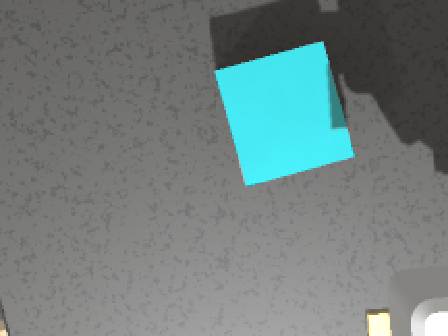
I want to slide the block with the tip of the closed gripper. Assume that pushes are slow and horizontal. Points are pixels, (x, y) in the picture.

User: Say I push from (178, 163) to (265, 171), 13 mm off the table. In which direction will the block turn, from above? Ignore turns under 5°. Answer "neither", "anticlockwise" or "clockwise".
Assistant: anticlockwise
